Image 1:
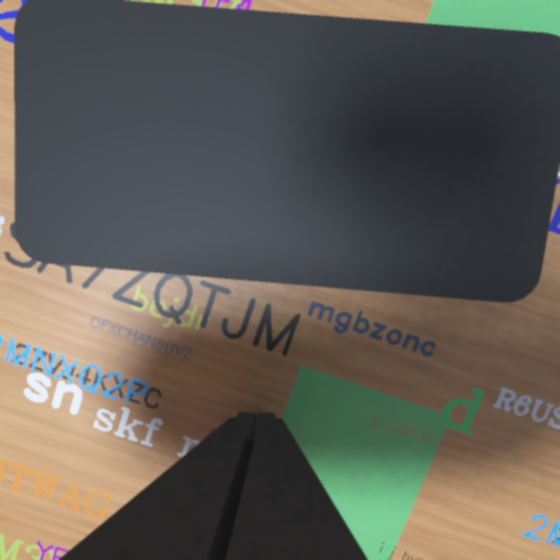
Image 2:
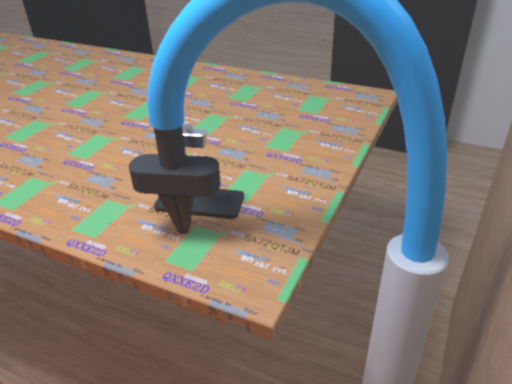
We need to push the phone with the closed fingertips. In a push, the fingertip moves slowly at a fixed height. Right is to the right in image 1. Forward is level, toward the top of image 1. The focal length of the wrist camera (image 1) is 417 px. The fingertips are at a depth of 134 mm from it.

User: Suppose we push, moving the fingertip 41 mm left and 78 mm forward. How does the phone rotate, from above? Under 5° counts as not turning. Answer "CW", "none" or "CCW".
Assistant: CW
